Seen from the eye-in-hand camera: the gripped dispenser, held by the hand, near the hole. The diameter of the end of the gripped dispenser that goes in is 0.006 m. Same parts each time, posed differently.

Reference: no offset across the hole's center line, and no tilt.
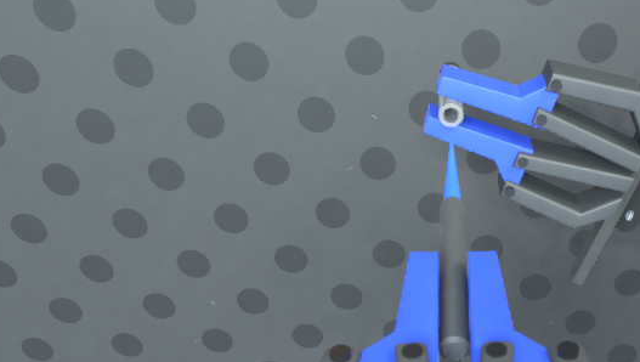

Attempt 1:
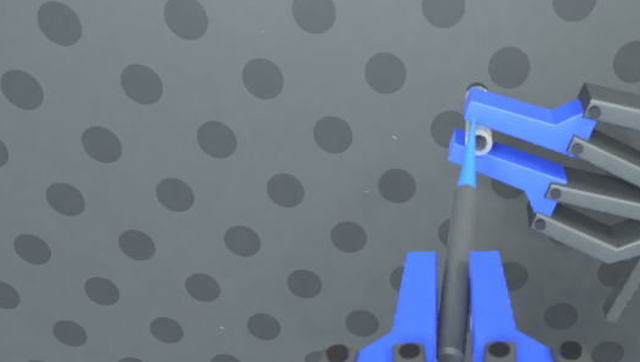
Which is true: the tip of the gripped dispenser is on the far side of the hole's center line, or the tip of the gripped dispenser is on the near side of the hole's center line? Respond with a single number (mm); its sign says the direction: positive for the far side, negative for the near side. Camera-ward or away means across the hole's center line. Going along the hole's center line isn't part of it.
-10.2
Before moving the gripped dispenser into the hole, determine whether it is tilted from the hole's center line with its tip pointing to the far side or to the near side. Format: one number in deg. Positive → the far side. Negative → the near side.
-6.8
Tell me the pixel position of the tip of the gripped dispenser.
(473,118)
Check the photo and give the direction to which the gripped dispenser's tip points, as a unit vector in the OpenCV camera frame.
[0.07, -0.66, 0.75]

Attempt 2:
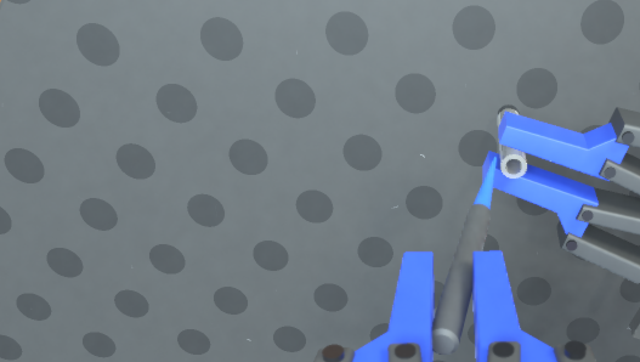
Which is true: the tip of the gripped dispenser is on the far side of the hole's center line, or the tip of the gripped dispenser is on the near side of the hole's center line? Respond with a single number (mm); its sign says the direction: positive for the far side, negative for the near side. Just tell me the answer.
-5.2
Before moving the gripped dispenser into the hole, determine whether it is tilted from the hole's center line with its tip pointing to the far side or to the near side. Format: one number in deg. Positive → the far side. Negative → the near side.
3.6
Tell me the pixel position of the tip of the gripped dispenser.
(495,158)
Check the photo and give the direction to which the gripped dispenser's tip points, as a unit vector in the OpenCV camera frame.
[0.15, -0.52, 0.84]
